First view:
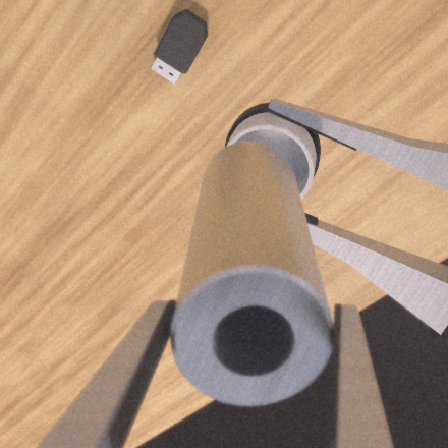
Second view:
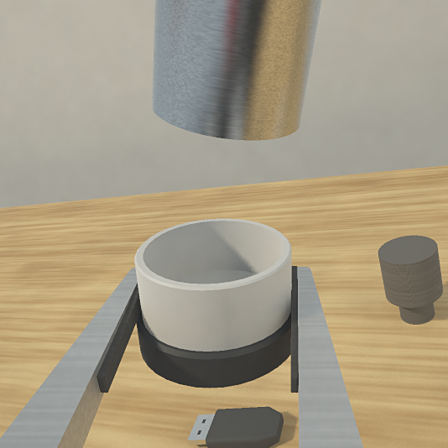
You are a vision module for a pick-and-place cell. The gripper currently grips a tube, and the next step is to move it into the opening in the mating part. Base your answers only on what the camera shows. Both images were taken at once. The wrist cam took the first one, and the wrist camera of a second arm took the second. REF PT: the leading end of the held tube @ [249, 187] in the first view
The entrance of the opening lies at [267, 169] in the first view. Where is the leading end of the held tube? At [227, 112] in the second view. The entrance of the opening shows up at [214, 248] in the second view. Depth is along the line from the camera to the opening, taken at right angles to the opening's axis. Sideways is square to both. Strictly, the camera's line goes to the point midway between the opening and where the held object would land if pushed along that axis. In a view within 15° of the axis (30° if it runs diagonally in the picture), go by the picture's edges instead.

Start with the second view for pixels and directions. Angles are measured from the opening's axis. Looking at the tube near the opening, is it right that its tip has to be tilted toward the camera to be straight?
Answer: Yes
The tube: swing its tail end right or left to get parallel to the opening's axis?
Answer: Left
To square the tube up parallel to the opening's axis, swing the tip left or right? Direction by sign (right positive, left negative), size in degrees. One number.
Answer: +8
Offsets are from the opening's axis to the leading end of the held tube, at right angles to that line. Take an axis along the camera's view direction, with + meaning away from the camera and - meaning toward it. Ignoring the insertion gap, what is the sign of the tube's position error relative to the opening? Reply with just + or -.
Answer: +
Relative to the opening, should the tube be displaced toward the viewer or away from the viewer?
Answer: Toward the viewer
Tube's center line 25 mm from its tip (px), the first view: [250, 212]
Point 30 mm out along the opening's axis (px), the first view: [257, 203]
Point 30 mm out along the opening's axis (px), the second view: [204, 114]
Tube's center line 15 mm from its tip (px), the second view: [235, 37]
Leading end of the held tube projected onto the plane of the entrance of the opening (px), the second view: [234, 240]
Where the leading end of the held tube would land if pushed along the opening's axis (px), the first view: [261, 155]
